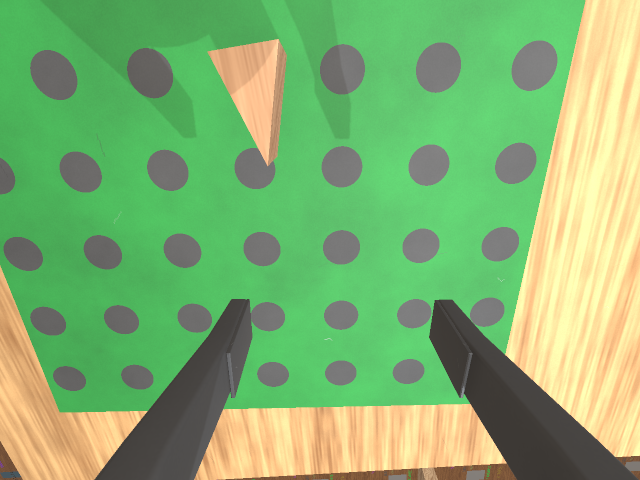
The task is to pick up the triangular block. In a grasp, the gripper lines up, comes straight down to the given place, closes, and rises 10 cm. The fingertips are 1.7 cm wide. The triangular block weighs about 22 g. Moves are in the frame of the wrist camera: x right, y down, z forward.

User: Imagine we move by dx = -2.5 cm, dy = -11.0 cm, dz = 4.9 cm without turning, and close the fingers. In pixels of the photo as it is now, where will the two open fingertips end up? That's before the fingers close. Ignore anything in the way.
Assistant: [223, 91] and [353, 92]

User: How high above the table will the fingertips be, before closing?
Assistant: 1.6 cm

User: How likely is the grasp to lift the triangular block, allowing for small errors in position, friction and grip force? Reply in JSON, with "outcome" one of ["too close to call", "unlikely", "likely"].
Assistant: {"outcome": "likely"}

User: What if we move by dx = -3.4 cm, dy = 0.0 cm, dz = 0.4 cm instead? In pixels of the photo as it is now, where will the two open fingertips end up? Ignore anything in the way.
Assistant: [167, 315] and [342, 316]

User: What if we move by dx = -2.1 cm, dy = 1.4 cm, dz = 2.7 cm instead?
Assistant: [218, 334] and [368, 334]

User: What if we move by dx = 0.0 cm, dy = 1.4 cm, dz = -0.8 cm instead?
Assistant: [246, 363] and [438, 363]

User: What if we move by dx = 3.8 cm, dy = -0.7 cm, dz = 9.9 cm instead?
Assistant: [336, 274] and [437, 274]
